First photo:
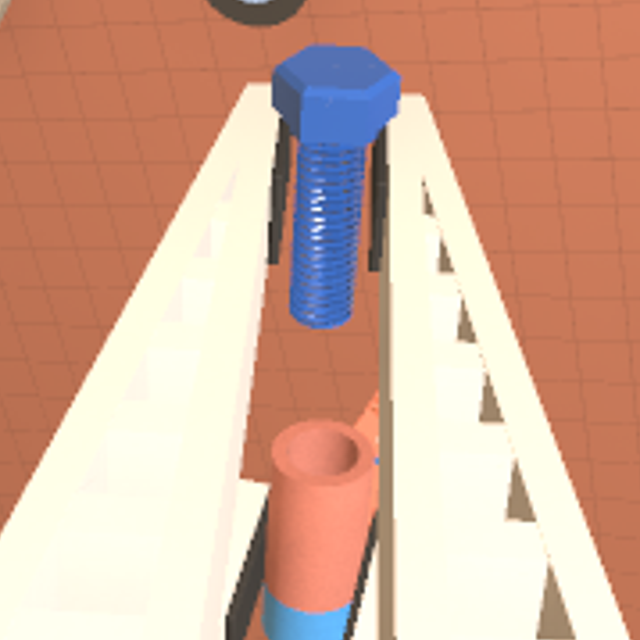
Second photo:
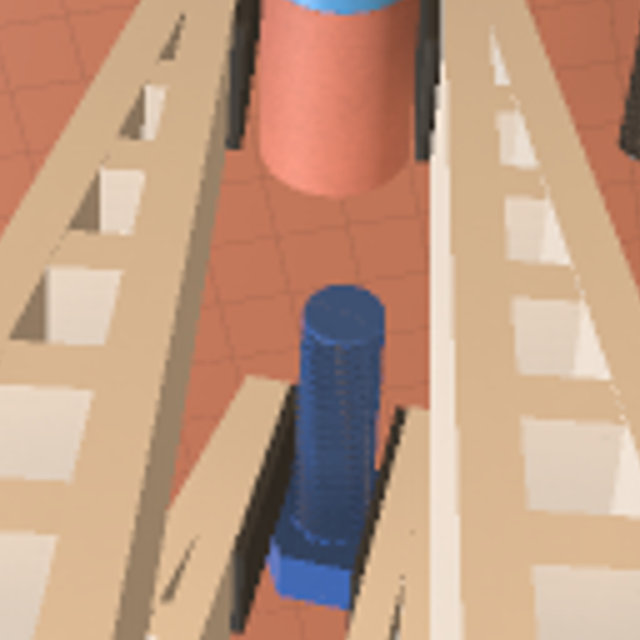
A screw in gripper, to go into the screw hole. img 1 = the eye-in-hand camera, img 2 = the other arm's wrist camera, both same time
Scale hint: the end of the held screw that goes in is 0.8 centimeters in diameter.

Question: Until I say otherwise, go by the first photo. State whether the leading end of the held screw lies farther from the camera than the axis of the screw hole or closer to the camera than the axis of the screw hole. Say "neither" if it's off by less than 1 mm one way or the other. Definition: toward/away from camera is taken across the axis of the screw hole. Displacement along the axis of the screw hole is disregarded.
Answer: neither

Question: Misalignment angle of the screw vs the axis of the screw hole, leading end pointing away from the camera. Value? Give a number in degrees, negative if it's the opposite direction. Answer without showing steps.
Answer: 4
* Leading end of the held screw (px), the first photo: [320, 310]
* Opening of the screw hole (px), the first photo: [323, 452]
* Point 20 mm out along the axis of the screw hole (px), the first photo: [333, 316]
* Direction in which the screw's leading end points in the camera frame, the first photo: [-0.07, 0.91, 0.41]
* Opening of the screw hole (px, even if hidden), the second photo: [335, 142]
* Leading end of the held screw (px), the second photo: [344, 312]
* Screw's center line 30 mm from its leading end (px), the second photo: [329, 535]
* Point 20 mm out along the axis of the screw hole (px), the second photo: [328, 303]
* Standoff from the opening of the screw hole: 0.021 m
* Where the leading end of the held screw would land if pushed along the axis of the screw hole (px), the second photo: [352, 145]
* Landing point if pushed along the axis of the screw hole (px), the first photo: [310, 451]
